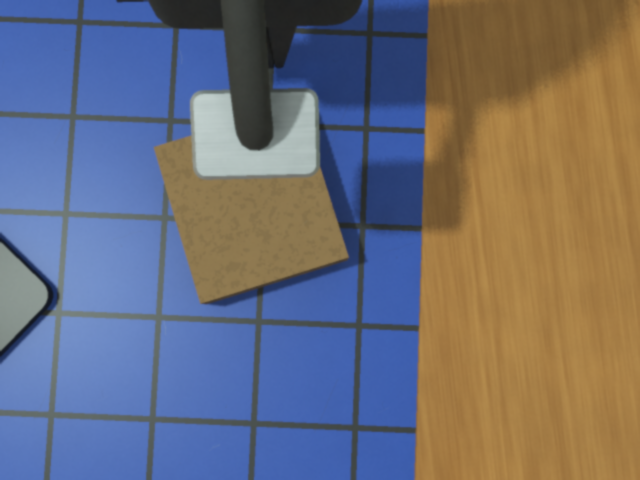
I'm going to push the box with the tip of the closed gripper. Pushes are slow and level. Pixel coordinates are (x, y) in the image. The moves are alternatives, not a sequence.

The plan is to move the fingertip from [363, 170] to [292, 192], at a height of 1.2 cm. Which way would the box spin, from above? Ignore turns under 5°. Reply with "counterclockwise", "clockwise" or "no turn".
no turn

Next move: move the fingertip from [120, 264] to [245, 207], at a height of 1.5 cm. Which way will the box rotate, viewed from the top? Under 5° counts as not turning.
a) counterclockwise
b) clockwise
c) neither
c

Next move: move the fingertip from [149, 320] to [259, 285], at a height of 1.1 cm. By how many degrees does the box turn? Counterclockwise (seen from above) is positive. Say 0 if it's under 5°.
27
